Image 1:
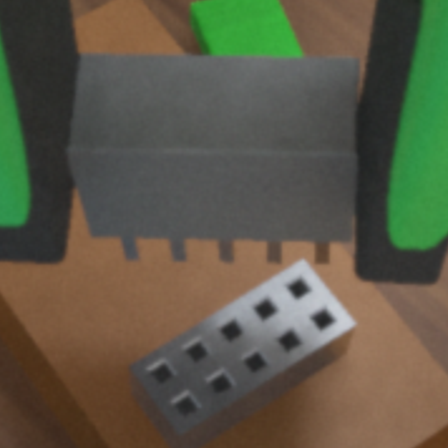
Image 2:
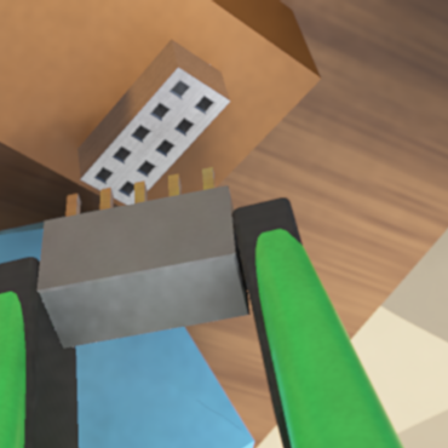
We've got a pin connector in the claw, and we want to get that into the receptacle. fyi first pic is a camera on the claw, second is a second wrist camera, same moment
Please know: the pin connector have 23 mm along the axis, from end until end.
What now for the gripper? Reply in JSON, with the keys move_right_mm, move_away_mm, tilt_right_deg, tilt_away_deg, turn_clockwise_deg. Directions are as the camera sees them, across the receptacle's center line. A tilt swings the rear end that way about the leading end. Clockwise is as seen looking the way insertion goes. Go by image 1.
{"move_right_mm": 2.8, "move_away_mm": -3.9, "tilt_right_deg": 6, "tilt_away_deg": -2, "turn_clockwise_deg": -38}
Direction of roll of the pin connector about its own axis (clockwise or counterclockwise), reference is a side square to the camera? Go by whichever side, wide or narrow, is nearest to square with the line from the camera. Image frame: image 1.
Clockwise
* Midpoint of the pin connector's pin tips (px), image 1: x=228, y=236
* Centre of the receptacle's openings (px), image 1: x=243, y=344
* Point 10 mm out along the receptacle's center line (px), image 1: x=247, y=307
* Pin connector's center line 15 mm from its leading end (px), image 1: x=220, y=153
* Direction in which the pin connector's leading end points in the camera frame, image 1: [0.03, 0.41, 0.91]
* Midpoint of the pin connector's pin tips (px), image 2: x=144, y=198
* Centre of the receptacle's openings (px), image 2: x=154, y=141
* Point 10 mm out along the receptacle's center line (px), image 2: x=161, y=177
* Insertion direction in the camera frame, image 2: [-0.14, -0.68, 0.72]
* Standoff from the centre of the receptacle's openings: 19.1 mm
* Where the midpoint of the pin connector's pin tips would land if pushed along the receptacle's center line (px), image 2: x=132, y=126
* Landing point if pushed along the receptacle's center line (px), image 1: x=223, y=314
